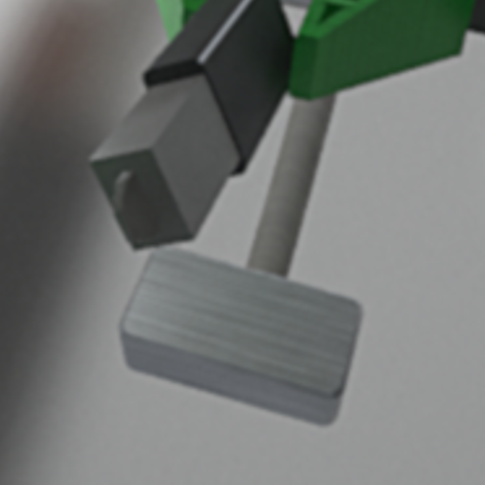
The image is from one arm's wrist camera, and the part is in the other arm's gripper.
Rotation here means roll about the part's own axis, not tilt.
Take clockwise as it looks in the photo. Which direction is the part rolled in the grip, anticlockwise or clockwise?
anticlockwise
